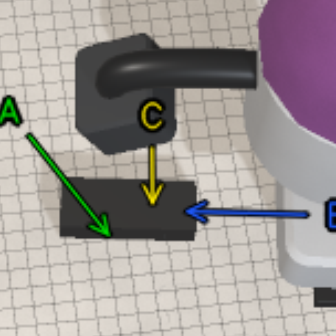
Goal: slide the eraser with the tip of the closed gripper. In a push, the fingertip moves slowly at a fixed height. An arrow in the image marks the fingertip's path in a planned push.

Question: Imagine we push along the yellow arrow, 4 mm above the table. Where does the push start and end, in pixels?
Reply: From (152, 147) to (152, 202)

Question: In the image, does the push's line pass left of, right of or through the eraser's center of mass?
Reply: Right of it

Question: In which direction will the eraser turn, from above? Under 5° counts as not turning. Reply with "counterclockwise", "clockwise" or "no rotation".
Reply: clockwise
